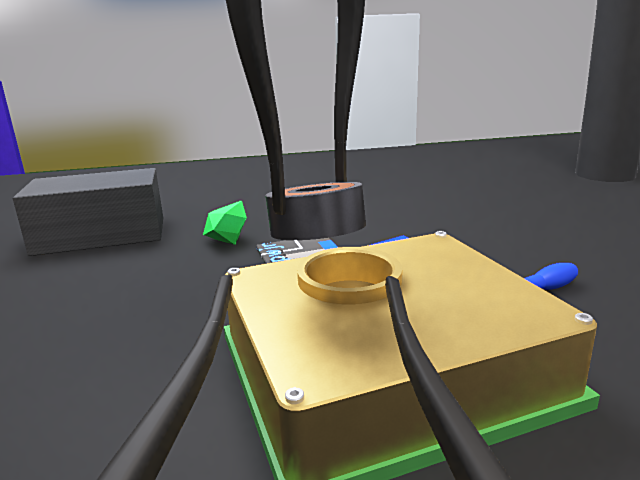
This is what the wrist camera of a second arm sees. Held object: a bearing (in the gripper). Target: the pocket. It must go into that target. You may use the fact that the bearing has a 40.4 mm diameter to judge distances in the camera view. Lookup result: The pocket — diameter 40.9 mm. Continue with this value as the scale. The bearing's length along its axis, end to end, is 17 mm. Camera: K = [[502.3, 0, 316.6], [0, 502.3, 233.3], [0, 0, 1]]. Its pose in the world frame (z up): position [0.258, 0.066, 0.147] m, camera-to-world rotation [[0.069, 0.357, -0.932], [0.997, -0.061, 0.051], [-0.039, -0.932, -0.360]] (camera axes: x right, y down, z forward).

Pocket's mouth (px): (349, 267)
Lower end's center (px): (318, 229)
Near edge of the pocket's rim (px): (351, 286)
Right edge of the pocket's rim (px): (392, 265)
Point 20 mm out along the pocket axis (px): (348, 227)
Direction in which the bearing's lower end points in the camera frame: [0.11, 0.98, 0.19]
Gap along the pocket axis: 26.7 mm
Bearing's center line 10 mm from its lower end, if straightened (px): (317, 206)
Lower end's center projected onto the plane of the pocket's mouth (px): (320, 285)

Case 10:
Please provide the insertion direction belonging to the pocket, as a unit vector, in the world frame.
[0.00, 0.00, -1.00]

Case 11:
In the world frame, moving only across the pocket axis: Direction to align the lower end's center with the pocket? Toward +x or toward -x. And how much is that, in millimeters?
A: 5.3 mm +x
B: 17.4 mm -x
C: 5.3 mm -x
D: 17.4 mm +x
B

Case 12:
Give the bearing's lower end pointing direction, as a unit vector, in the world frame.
[0.18, 0.06, -0.98]

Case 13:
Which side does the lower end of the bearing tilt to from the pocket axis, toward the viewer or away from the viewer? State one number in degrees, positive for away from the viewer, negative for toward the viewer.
-10.0

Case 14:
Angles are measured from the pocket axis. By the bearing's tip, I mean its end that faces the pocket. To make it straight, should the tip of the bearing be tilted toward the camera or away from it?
The tip should be tilted 10.0° away from the camera.

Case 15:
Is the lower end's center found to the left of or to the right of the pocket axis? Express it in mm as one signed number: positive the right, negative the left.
-13.3

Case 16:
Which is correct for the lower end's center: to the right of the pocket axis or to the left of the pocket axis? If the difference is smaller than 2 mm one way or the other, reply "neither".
Left

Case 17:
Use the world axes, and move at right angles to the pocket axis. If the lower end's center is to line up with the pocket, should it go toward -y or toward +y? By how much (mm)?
15.0 mm +y

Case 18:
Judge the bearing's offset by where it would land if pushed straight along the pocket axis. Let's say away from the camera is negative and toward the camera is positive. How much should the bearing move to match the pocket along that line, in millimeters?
-18.7 mm
